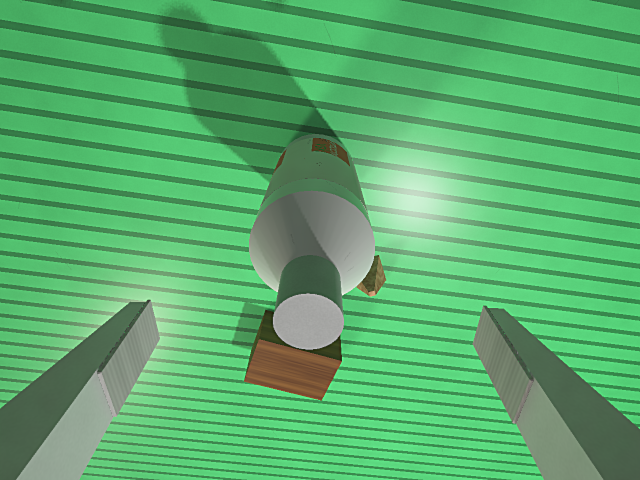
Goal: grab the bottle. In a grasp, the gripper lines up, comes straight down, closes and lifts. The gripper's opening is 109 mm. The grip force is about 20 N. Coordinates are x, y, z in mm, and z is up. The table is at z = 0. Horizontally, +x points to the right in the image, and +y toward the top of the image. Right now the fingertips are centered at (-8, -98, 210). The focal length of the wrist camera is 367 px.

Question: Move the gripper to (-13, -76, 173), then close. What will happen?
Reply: The fingers miss it, and close on air.

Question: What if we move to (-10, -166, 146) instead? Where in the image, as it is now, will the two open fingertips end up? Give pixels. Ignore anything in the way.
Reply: (222, 339) and (410, 342)

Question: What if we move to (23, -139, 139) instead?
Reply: (277, 294) and (470, 298)
